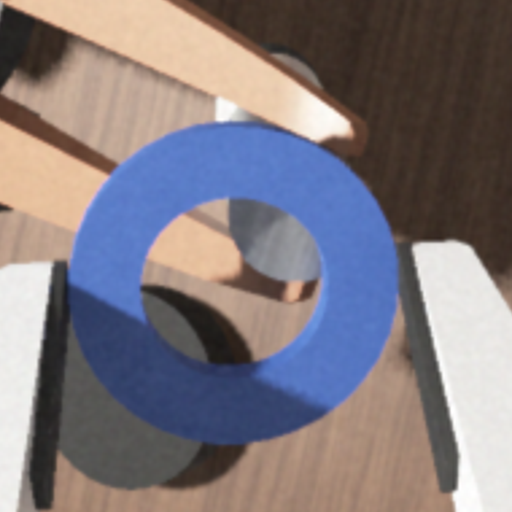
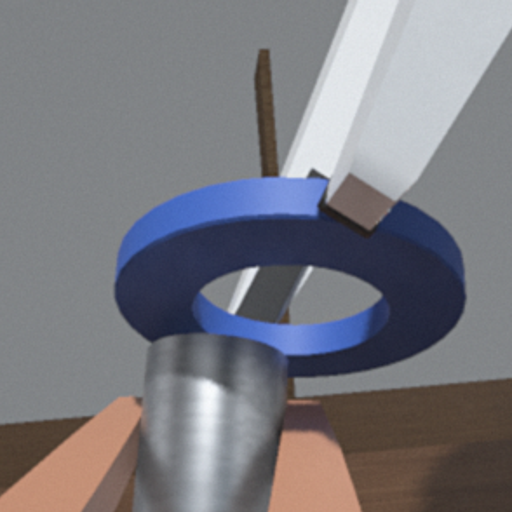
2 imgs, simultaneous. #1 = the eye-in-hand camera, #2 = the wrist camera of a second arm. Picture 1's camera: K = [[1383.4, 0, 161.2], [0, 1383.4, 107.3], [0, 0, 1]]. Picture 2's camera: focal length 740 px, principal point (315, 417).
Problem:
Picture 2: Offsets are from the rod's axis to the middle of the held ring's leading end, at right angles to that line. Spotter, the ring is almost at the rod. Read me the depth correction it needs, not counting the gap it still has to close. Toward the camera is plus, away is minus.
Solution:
-6.7 mm
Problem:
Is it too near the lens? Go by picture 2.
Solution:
Yes
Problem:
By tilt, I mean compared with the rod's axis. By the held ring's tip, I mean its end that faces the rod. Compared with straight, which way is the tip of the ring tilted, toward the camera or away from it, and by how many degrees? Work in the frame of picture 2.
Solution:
Toward the camera, 4°
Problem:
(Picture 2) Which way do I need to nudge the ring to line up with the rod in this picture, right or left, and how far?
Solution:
Left, 8.4 mm
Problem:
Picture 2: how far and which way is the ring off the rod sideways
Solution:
8.4 mm right
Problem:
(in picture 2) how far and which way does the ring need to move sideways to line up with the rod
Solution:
8.4 mm left
